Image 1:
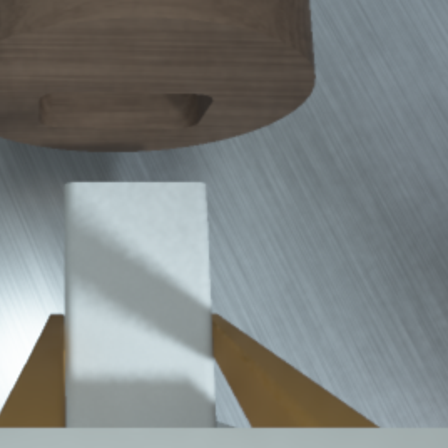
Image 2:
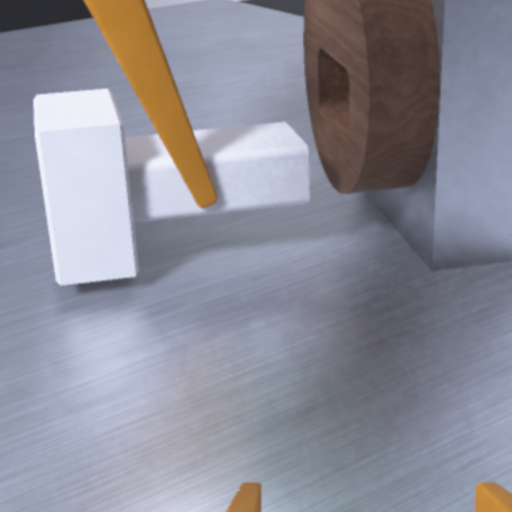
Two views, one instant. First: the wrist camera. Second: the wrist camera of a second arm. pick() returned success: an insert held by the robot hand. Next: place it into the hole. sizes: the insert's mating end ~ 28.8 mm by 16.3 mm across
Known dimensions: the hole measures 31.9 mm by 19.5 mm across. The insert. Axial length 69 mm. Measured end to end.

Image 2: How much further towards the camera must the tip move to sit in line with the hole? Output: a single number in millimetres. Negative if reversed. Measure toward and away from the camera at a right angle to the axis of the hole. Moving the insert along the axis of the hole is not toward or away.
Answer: 1.4
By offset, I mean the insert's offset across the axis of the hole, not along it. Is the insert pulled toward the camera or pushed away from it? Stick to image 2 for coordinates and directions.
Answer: pushed
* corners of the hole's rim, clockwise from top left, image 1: (39, 91), (217, 94), (194, 128), (38, 126)
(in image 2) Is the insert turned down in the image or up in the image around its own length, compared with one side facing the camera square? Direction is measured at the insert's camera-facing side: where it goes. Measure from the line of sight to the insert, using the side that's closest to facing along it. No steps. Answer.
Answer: down
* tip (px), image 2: (296, 161)
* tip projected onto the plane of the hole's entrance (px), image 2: (336, 157)
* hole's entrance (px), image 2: (333, 93)
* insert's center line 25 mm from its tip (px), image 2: (207, 170)
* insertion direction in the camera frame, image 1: [0.00, -0.98, 0.21]
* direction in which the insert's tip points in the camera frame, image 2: [0.98, -0.13, 0.17]
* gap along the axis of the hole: 11.7 mm
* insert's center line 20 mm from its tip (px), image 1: (134, 286)
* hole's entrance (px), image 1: (122, 111)
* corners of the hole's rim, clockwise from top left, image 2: (318, 45), (349, 71), (349, 145), (318, 112)
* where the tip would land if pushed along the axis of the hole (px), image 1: (131, 138)
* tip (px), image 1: (132, 191)
